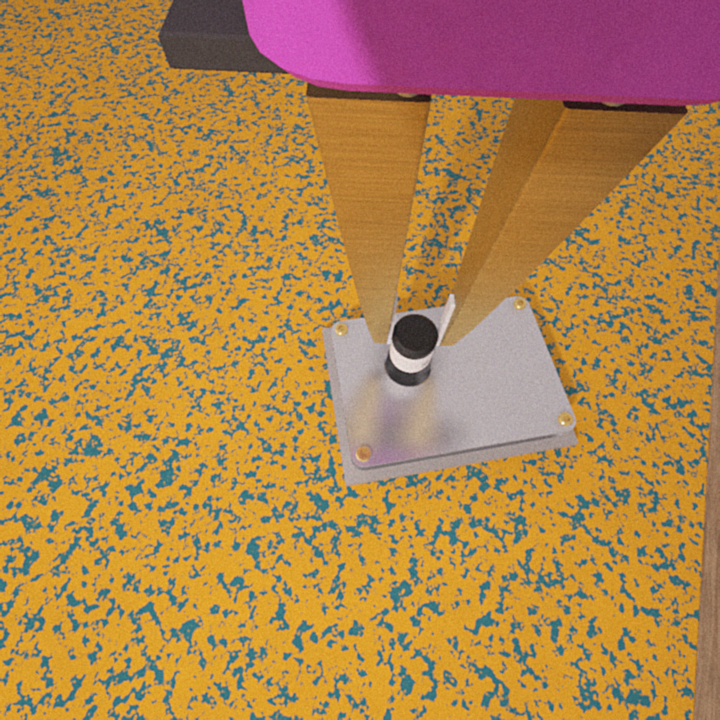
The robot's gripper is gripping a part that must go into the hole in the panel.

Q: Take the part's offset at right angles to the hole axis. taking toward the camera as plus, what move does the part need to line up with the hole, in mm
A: +3 mm

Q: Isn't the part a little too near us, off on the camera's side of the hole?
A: No

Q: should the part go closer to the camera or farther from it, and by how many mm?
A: closer to the camera, 3 mm

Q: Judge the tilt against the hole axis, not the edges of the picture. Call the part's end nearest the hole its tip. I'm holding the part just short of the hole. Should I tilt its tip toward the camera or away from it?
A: Toward the camera.
